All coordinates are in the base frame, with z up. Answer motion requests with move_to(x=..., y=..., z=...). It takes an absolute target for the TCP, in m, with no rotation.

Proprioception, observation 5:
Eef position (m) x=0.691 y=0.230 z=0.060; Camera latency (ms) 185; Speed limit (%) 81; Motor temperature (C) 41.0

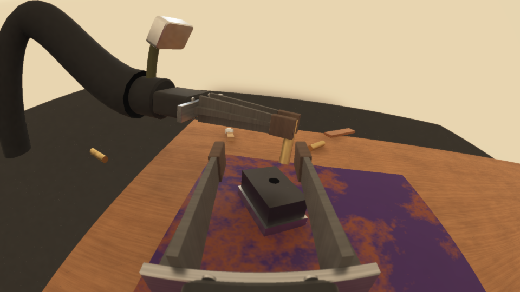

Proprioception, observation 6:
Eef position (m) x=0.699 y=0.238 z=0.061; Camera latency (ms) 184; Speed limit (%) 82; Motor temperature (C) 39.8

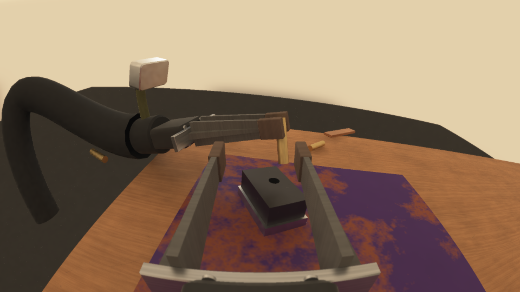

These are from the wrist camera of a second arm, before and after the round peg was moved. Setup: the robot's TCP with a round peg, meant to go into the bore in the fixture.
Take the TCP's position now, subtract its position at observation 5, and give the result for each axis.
x=0.008 y=0.008 z=0.001

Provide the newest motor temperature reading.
39.8 C
